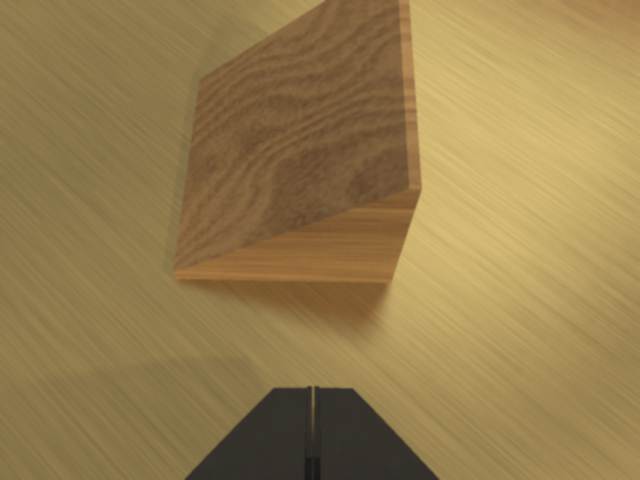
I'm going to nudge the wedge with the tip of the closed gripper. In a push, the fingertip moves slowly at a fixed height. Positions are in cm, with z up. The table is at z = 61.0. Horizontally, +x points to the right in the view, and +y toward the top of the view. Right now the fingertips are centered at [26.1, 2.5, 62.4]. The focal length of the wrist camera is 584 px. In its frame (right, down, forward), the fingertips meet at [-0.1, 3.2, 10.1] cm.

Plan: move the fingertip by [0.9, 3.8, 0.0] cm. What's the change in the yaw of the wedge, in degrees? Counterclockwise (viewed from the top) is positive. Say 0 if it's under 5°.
7
